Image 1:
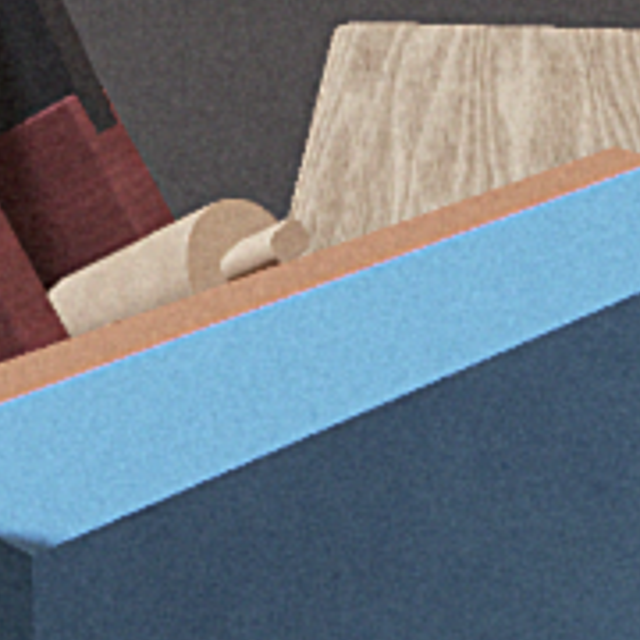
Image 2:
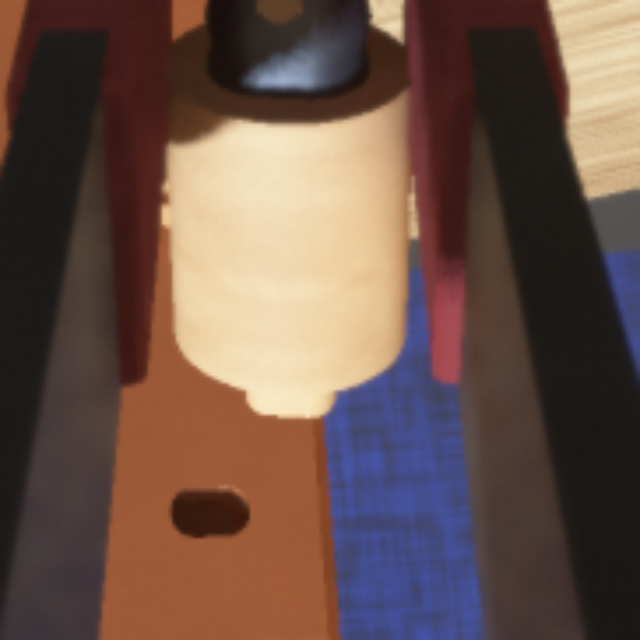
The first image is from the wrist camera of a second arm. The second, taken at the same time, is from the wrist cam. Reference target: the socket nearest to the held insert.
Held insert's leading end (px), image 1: [290, 241]
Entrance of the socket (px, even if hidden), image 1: [519, 298]
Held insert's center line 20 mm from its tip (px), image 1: [157, 305]
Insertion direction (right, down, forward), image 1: [0.73, 0.19, -0.65]
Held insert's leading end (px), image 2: [290, 398]
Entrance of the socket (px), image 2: [210, 511]
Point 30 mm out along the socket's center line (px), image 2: [288, 434]
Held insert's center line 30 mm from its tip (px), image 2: [288, 70]
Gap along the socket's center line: 30.2 mm
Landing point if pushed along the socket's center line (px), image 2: [212, 480]
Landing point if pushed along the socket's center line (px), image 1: [520, 323]
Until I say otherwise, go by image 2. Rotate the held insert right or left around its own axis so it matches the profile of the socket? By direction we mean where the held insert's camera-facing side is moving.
Right
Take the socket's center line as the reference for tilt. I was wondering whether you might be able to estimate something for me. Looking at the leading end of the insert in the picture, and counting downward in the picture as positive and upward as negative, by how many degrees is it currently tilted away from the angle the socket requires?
+31°
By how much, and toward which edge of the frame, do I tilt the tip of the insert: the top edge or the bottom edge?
31° toward the top edge
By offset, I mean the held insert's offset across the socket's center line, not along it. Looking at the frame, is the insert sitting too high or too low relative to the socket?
Too high
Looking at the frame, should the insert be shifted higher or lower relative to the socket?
Lower
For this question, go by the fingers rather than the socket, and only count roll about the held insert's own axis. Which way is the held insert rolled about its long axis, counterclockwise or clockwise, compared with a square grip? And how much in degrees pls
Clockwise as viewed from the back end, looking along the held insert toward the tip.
Clockwise, 6°
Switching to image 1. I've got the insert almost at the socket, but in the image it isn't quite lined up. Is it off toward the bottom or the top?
bottom
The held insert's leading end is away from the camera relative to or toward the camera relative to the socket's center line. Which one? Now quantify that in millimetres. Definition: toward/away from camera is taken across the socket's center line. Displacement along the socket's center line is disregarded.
Away, 1.4 mm
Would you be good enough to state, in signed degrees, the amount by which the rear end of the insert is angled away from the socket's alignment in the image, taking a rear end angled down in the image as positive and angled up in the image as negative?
+33°
